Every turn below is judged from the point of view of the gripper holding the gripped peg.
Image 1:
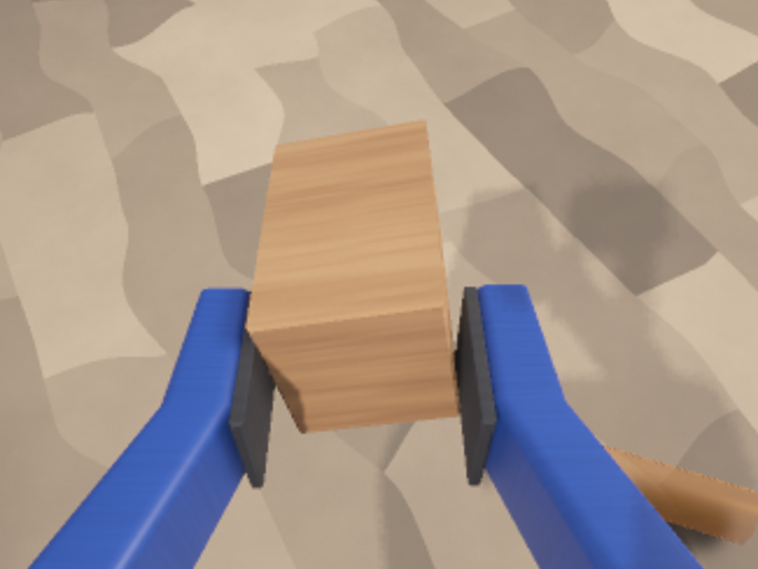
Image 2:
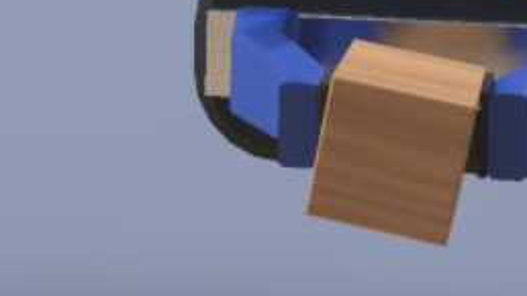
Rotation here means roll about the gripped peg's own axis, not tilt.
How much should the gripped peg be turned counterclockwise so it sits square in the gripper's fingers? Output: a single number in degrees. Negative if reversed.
-10
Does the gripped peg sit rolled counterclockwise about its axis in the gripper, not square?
Yes
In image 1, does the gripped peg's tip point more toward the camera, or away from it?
Away
